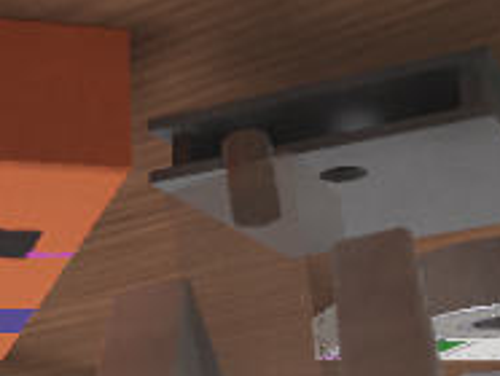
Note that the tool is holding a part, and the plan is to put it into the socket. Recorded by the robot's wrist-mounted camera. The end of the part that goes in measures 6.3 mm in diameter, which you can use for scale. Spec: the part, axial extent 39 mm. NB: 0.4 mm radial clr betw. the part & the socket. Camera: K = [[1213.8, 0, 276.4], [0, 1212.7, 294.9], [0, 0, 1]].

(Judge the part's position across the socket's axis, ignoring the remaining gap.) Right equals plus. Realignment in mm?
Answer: 13.2 mm

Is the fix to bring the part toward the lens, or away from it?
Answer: Away from the lens, 18.8 mm.

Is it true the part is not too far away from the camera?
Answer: Yes

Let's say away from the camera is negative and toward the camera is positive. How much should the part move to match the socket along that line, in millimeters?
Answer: -18.8 mm

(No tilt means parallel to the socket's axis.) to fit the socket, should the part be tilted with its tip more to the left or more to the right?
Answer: right

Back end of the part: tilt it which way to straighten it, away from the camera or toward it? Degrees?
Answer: Away from the camera, 8°

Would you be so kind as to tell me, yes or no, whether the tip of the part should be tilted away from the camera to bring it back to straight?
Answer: No
